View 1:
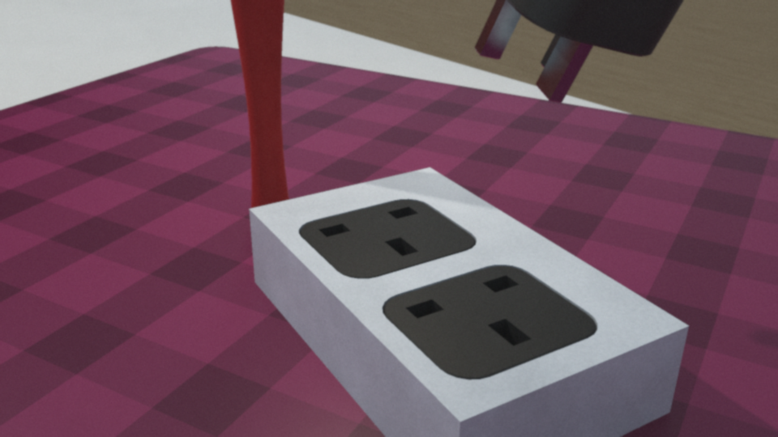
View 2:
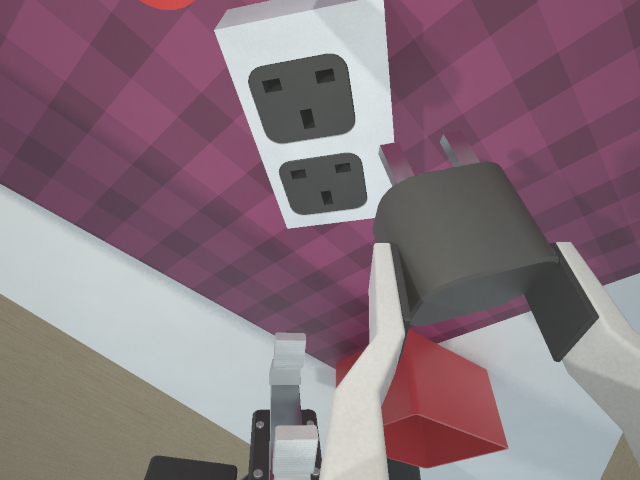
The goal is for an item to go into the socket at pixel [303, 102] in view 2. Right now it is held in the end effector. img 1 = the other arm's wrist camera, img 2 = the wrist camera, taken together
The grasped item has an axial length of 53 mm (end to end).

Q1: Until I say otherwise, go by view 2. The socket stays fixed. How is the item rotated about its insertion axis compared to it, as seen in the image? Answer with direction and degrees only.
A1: clockwise 11 degrees
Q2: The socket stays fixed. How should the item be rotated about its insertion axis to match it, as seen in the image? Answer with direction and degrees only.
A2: counterclockwise 11 degrees
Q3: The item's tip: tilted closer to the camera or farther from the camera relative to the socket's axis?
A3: closer
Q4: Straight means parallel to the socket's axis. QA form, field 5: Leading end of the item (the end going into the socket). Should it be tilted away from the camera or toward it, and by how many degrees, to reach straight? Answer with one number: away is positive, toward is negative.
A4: 16°
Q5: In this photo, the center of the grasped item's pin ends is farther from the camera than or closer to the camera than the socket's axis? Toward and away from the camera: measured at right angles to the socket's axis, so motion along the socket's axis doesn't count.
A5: farther
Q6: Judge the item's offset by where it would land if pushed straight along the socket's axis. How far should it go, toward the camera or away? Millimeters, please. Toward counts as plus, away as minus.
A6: +5 mm
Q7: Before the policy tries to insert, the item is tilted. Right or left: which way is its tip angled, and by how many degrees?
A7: Left, 15 degrees
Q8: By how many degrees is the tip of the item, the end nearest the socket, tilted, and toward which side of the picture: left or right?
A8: 15° to the left
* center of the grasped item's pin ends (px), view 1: [535, 80]
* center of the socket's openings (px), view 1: [386, 234]
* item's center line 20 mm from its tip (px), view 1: [571, 10]
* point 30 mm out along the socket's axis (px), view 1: [387, 130]
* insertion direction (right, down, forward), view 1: [-0.01, 0.89, 0.45]
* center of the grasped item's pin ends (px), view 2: [412, 160]
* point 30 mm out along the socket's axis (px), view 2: [298, 141]
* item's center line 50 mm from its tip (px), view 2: [475, 288]
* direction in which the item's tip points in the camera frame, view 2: [-0.26, -0.84, 0.48]
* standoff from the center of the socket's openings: 4.0 cm
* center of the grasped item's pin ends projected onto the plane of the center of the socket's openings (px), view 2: [400, 106]
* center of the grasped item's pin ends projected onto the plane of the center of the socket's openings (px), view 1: [521, 214]
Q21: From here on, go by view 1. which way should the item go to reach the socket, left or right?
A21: left
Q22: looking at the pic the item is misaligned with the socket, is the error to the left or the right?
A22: to the right
